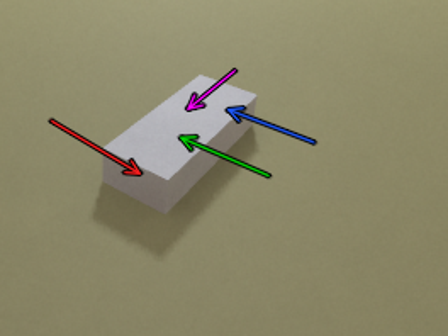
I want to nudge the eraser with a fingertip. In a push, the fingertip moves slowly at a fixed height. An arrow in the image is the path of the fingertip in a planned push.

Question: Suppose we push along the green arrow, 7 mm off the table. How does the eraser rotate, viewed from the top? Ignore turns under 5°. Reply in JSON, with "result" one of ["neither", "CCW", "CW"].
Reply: {"result": "CW"}
